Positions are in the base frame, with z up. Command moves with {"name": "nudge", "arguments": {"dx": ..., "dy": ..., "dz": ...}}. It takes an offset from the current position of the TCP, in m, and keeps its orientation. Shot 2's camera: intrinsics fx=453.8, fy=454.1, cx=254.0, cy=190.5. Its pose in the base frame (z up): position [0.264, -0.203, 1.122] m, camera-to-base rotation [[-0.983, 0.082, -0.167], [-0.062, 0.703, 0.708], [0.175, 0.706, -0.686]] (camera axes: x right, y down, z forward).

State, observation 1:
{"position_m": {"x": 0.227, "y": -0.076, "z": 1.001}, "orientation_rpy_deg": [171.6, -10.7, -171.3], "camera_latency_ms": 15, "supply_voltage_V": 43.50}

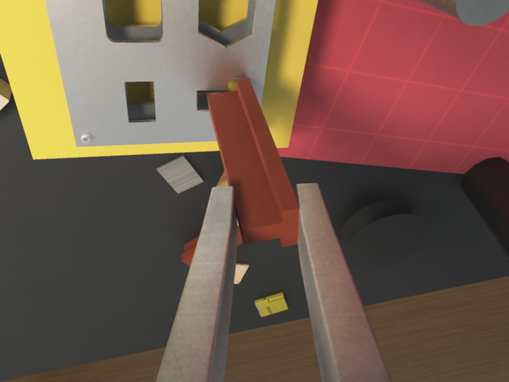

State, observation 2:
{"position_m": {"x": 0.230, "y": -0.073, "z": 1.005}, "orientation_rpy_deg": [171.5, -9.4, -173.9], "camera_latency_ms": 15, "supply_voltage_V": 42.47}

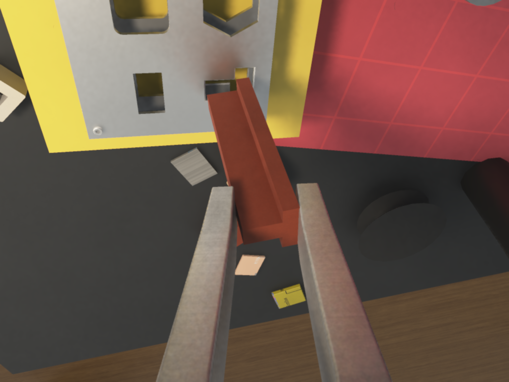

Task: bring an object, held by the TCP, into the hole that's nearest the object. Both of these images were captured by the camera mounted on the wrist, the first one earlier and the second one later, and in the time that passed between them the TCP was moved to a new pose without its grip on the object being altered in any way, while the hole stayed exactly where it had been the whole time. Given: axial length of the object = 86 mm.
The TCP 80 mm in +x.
{"name": "nudge", "arguments": {"dx": 0.080, "dy": 0.000, "dz": 0.000}}
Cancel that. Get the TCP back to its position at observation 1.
{"name": "nudge", "arguments": {"dx": -0.003, "dy": -0.003, "dz": -0.004}}
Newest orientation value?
[171.5, -9.4, -173.9]
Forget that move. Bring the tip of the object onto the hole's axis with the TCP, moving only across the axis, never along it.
{"name": "nudge", "arguments": {"dx": -0.001, "dy": 0.000, "dz": 0.000}}
